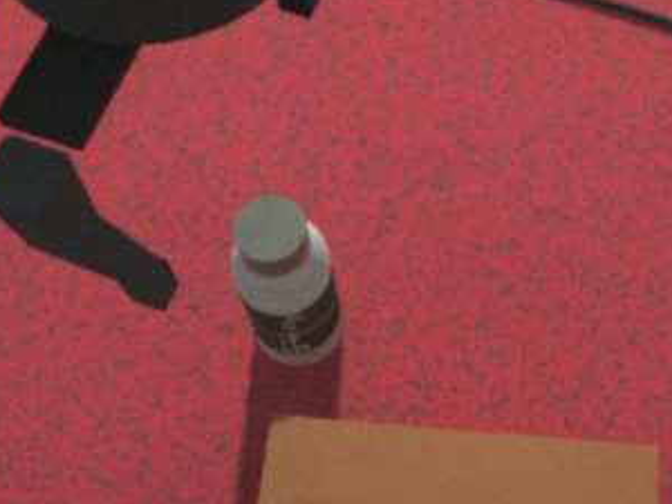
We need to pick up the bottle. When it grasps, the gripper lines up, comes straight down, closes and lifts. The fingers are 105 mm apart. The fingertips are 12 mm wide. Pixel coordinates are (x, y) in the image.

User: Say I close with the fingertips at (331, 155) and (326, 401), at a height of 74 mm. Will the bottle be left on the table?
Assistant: Yes
